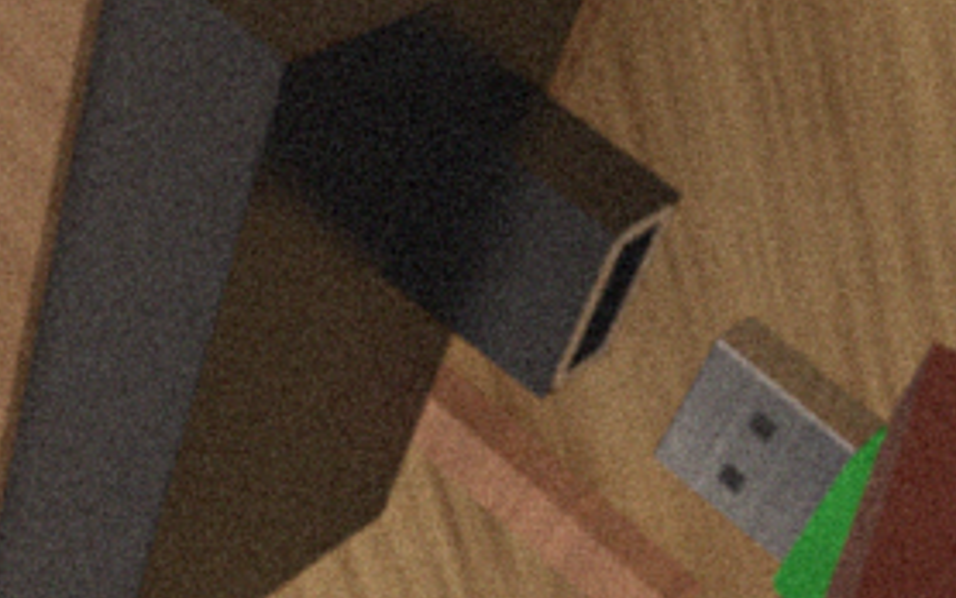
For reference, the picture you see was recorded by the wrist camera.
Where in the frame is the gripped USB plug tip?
(700, 385)

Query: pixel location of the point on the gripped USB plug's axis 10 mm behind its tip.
(813, 478)

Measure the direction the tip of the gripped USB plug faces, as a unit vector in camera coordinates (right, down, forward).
[-0.77, -0.62, 0.13]

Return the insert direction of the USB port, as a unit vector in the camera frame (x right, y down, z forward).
[-0.79, -0.59, 0.14]

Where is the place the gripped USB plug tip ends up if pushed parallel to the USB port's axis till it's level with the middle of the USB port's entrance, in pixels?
(598, 307)

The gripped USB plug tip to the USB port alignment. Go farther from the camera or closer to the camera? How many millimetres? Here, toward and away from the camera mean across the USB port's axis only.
Farther, 1.2 mm

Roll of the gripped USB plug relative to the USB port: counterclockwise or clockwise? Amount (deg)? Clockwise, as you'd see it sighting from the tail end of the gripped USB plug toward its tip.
Counterclockwise, 1°

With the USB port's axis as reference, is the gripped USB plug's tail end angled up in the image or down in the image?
Down
